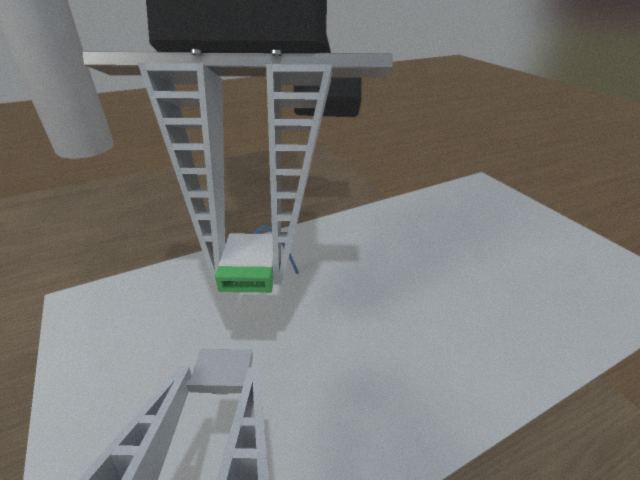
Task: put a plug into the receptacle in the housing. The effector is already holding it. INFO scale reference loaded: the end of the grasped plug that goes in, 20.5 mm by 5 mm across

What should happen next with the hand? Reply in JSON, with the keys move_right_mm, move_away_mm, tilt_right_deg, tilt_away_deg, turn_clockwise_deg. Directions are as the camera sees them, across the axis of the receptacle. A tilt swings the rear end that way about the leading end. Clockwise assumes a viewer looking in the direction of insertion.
{"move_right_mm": 0.0, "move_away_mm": 0.0, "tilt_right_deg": 0, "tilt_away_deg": 0, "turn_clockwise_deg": 0}
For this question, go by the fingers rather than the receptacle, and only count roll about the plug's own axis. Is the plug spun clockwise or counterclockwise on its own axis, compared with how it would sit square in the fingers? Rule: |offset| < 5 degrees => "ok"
ok
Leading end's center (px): x=227, y=352
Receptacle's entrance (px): x=243, y=285
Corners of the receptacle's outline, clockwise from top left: x=221, y=281, x=264, y=281, x=265, y=289, x=223, y=288
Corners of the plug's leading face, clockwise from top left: x=200, y=348, x=251, y=349, x=253, y=356, x=202, y=355
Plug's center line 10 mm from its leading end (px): x=221, y=375
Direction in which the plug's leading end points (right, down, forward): [0.02, -0.64, 0.77]
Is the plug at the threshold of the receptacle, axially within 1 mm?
No
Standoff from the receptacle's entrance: 36.9 mm
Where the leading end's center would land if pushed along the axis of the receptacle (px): x=243, y=285
